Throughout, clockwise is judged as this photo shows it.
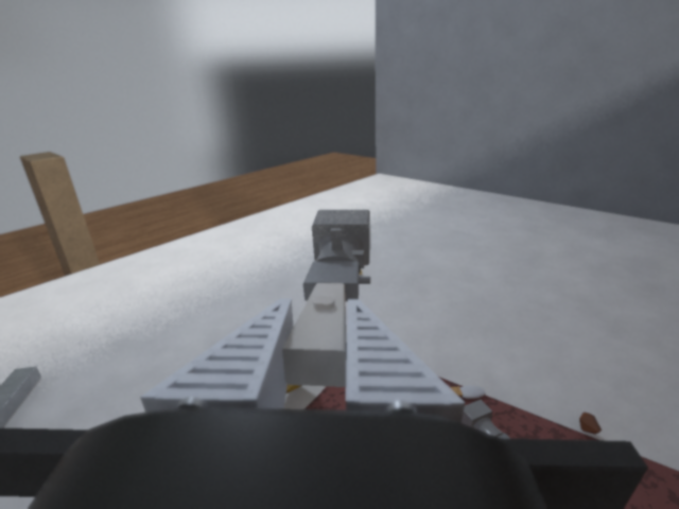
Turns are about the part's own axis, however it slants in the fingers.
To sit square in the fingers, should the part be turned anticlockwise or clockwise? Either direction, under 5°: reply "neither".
neither
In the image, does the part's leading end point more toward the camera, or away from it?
away
